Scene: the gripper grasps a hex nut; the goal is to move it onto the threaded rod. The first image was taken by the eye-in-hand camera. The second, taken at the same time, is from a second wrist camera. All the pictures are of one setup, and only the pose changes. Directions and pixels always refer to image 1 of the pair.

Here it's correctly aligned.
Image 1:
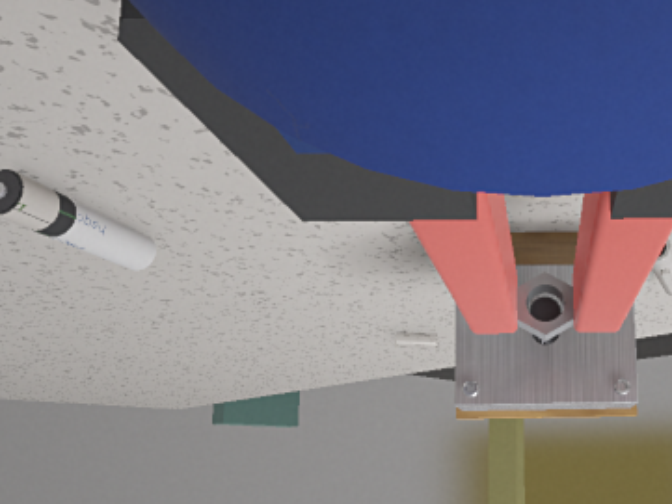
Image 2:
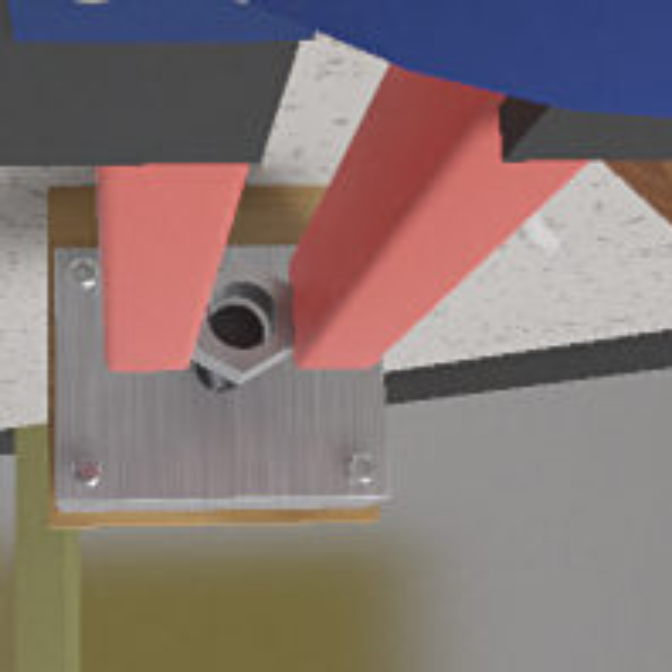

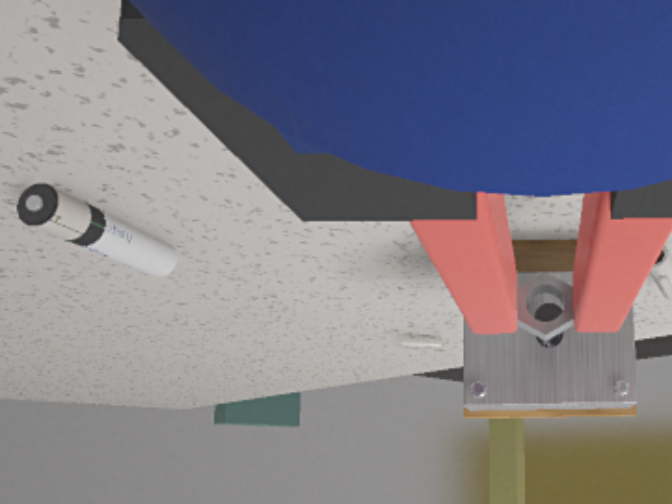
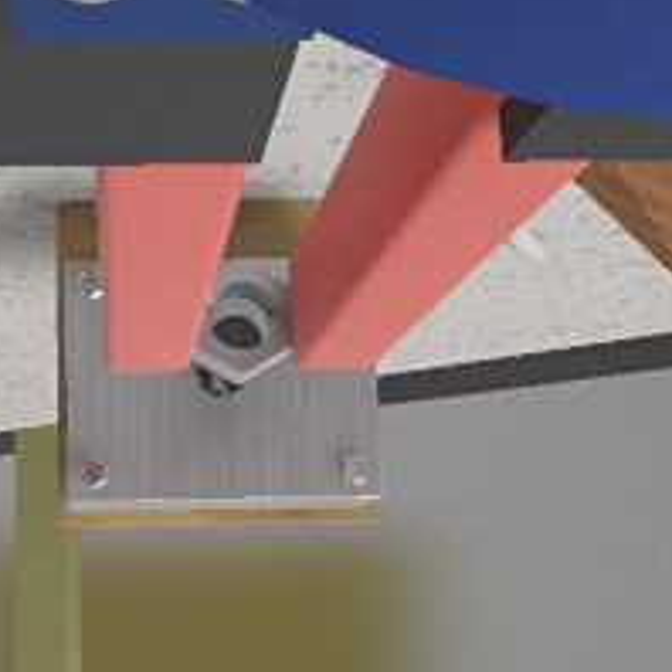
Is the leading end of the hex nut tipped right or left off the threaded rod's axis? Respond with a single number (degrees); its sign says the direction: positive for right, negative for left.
0
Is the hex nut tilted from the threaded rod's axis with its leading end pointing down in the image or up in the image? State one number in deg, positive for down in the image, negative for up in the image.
0
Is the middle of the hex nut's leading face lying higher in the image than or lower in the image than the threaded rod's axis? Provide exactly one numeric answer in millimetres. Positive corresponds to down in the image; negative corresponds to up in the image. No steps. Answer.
1.0

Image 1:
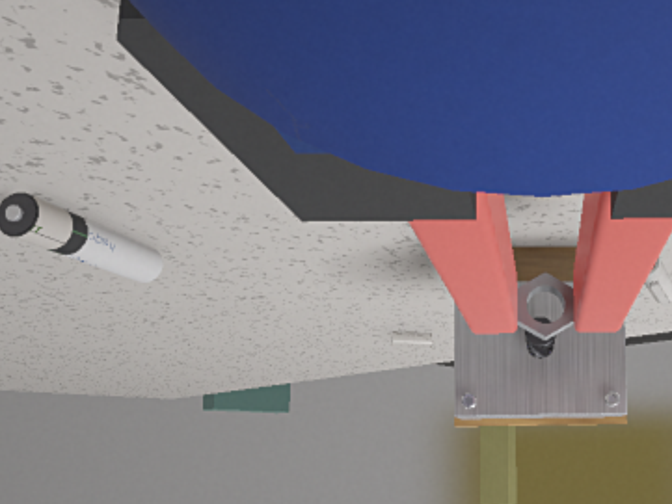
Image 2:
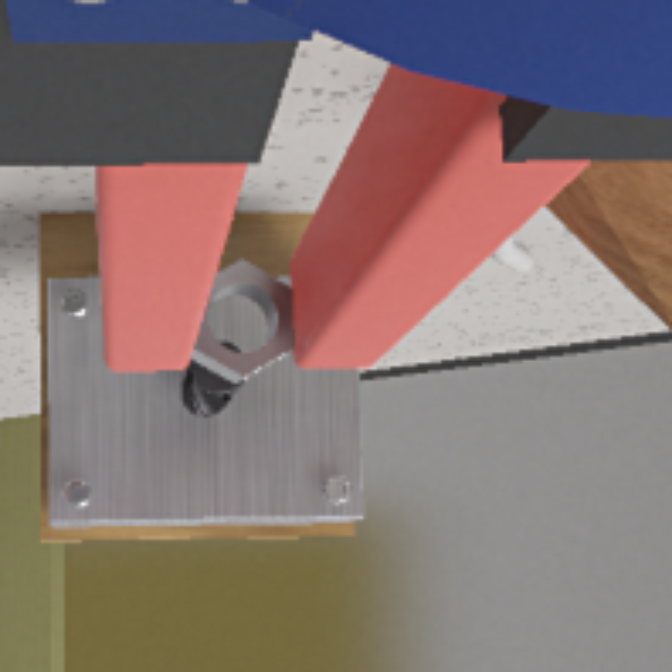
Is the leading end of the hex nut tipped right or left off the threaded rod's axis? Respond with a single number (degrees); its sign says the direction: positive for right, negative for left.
-2
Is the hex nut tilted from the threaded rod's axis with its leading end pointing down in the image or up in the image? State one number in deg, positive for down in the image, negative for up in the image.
-3
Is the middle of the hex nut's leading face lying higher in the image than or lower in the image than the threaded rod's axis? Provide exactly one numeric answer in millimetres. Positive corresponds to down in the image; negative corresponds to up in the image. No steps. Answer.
-4.2

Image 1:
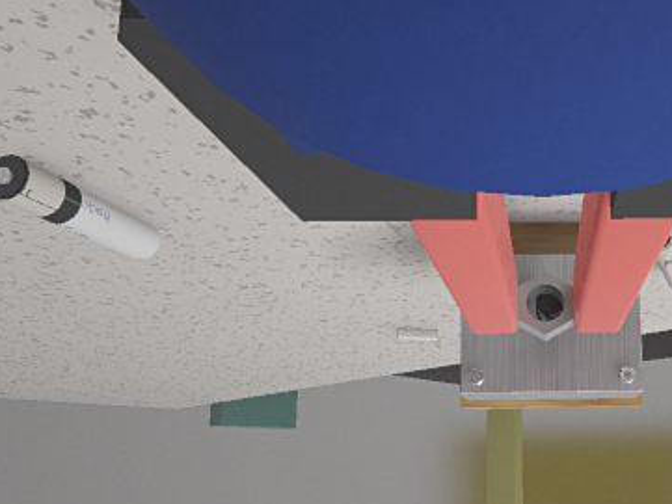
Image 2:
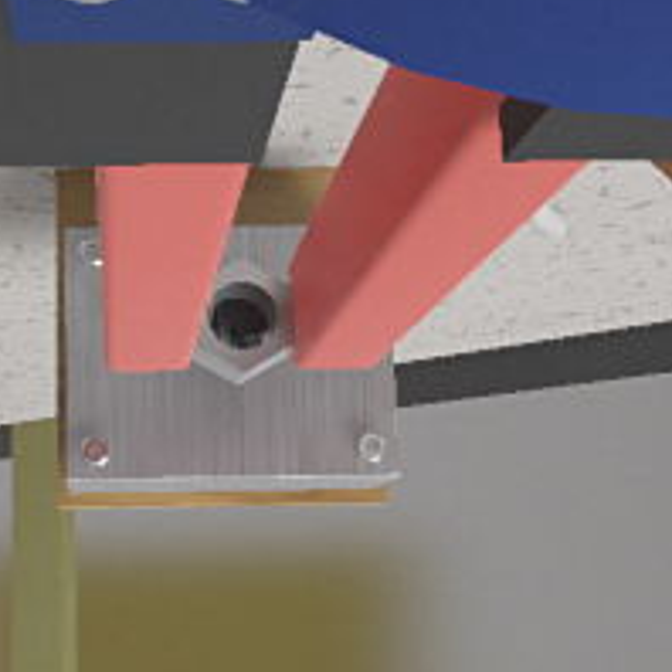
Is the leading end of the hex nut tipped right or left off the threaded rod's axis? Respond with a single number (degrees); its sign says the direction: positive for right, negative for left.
0
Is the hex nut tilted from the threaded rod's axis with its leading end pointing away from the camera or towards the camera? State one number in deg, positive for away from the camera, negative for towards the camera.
-1
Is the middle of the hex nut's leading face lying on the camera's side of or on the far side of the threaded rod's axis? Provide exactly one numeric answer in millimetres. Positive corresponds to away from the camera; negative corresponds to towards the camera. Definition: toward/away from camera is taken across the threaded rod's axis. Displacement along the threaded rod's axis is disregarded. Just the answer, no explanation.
-4.2

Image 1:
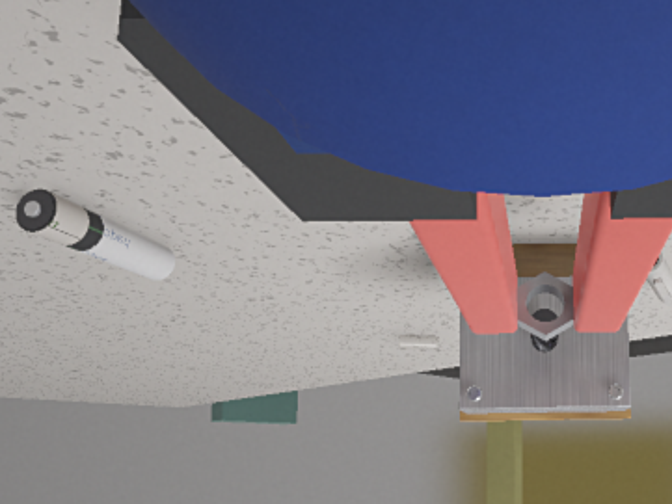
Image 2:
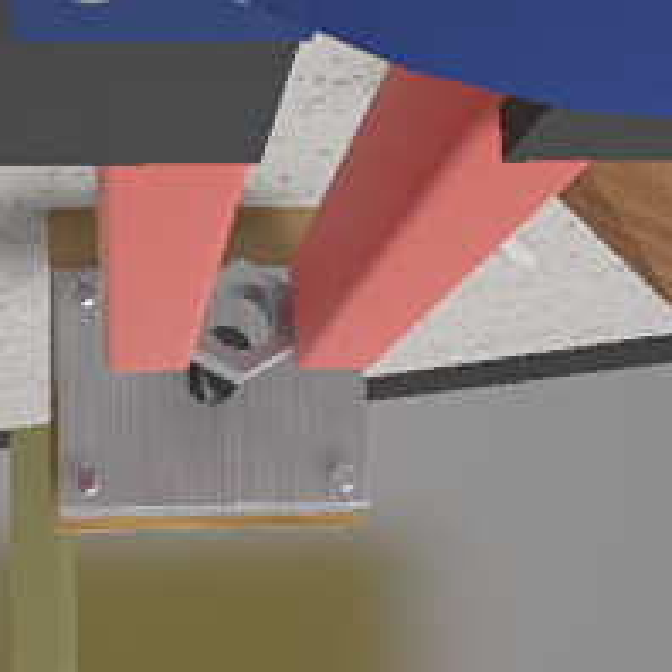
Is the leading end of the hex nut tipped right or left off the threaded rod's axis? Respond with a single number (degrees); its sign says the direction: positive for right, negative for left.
0
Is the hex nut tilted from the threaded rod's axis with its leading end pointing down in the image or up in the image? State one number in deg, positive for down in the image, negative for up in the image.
0
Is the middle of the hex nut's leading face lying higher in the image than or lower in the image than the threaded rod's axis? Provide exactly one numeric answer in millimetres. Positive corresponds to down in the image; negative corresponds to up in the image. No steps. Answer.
-0.3

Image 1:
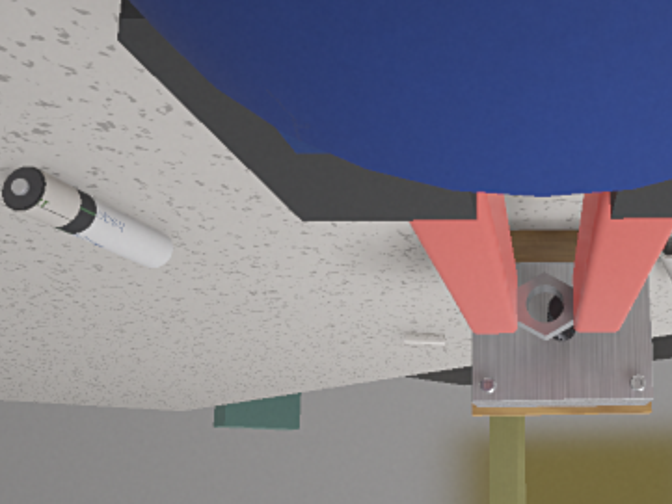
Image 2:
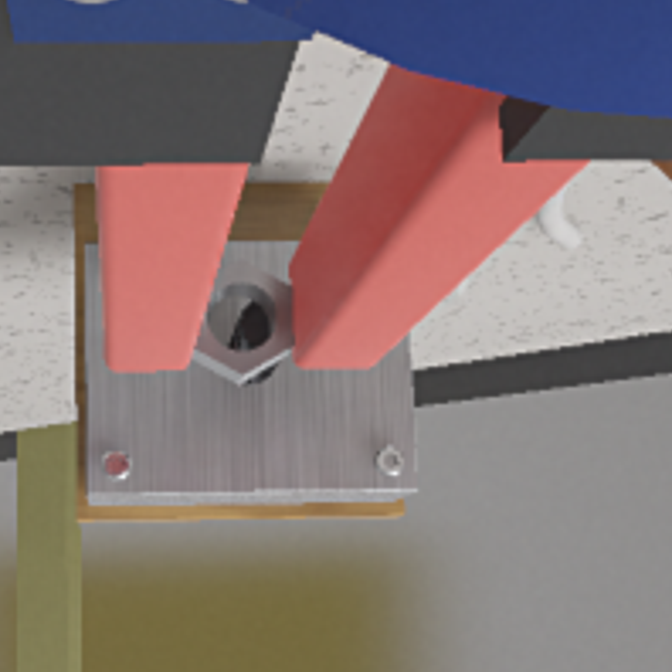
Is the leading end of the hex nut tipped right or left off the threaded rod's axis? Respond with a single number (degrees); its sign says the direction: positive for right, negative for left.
1
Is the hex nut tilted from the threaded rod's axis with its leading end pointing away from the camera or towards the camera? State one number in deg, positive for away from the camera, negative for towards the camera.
3
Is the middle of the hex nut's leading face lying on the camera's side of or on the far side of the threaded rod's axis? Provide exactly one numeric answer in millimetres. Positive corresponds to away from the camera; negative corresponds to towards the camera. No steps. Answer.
-1.5
